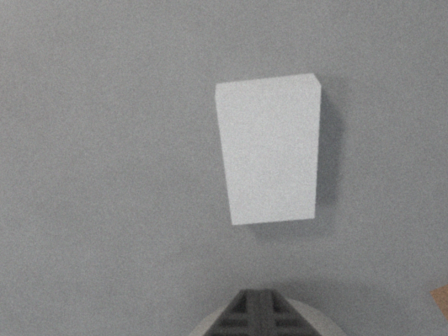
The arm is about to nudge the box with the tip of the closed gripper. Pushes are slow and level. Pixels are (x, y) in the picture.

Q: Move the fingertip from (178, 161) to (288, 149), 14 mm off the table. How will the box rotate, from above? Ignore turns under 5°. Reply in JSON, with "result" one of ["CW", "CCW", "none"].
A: {"result": "CW"}
